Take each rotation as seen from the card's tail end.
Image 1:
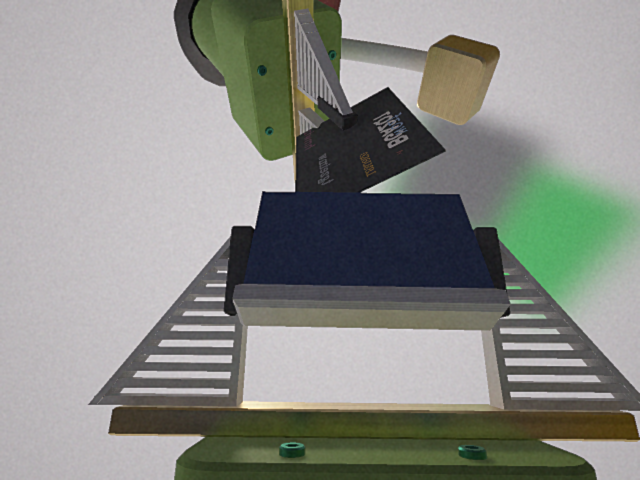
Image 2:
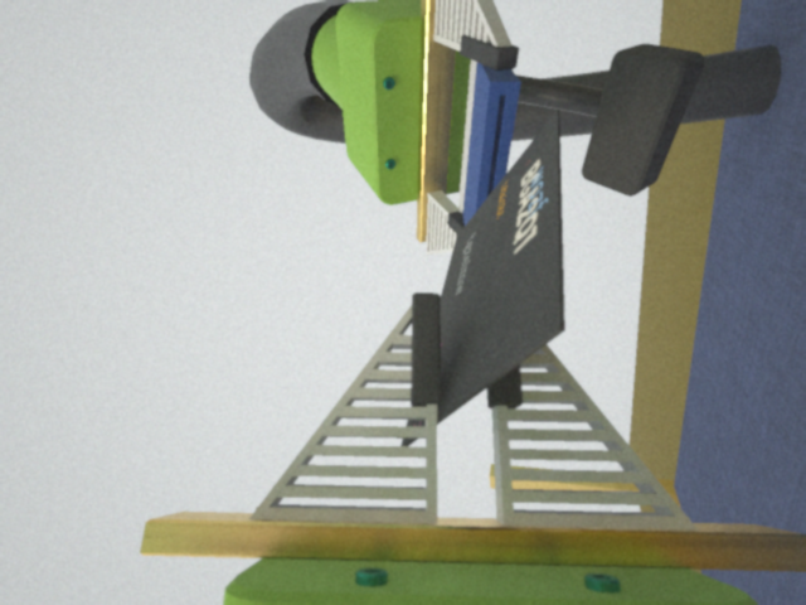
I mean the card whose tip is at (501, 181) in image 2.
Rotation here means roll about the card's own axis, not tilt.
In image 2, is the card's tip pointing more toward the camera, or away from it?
Away

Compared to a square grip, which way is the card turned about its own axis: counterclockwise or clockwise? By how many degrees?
Clockwise, 27°

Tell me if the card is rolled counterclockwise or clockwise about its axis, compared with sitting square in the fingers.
Clockwise
